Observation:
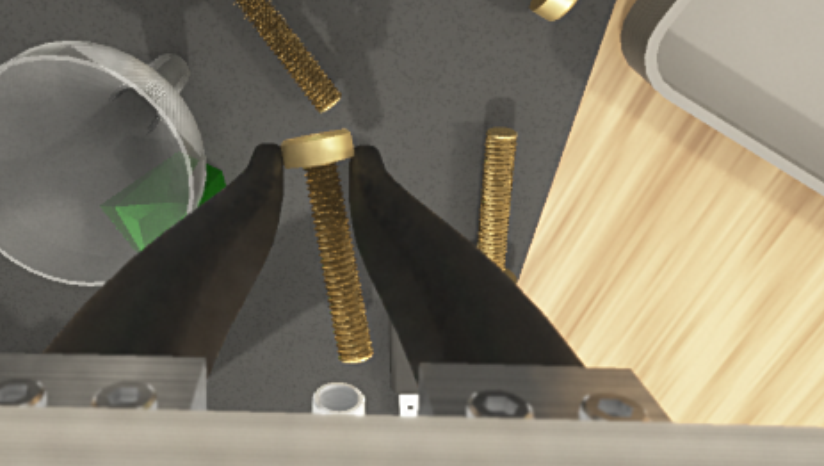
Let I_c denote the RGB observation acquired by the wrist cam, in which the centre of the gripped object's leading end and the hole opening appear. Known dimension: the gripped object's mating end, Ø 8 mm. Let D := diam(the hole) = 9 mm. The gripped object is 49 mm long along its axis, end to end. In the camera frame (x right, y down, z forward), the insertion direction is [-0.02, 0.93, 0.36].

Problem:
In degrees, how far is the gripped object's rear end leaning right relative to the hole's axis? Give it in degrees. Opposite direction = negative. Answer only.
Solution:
-13
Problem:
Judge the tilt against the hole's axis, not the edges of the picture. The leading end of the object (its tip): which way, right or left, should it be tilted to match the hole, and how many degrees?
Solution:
Left, 13°
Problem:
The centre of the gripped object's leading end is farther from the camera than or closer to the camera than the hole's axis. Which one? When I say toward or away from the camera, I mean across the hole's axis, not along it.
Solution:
farther
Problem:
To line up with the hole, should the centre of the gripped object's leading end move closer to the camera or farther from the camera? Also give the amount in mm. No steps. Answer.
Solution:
2 mm closer
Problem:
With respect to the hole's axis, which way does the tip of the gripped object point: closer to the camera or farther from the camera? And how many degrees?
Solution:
16° closer
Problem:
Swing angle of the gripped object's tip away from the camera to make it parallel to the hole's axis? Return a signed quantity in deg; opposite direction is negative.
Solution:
16
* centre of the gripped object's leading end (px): [356, 356]
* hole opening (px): [338, 397]
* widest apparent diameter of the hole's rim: 41 px
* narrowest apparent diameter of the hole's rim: 26 px
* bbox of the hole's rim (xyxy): [318, 384, 358, 411]
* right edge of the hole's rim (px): [358, 398]
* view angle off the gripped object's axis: 70°
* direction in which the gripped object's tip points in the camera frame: [0.18, 0.98, 0.08]
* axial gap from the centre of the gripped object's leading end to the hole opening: 10 mm
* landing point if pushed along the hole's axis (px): [354, 392]
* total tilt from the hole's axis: 20°
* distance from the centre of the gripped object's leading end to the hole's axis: 4 mm
